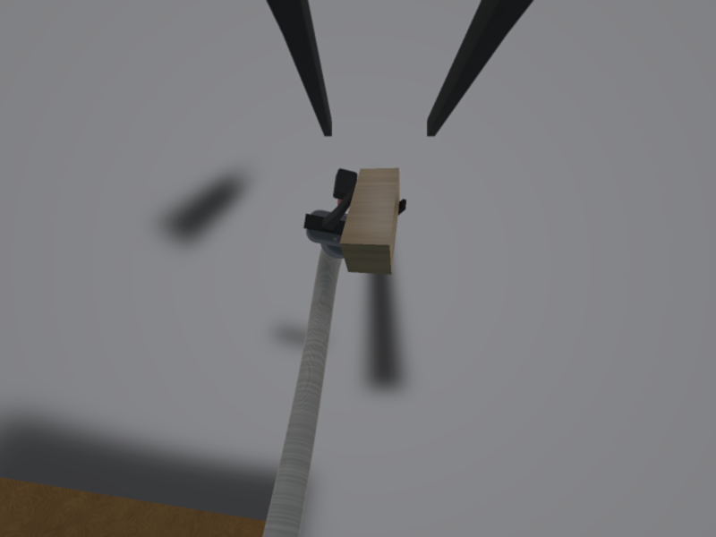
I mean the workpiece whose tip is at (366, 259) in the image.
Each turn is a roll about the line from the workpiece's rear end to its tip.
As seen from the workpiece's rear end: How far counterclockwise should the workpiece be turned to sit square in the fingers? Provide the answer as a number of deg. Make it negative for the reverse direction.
+24.9
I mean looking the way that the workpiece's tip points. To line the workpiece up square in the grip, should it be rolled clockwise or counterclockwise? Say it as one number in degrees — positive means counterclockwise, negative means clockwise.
+24.9
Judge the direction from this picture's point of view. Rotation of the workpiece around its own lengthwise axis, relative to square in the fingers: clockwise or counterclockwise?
counterclockwise
